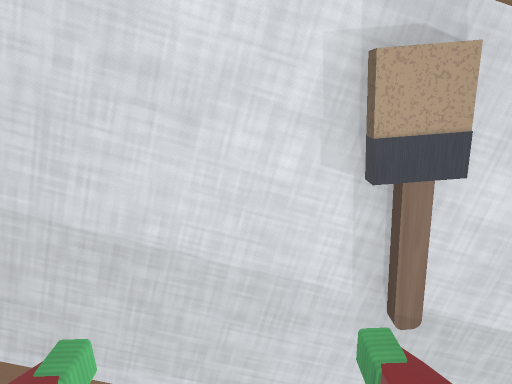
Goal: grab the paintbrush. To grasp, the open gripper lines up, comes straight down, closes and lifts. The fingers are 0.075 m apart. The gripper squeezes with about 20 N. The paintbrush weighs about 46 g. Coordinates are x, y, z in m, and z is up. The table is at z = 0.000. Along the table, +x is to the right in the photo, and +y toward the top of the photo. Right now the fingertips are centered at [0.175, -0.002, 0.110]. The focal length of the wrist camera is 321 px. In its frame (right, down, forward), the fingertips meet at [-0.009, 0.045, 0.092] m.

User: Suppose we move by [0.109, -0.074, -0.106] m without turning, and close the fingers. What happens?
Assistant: It's held firmly, and lifts cleanly.
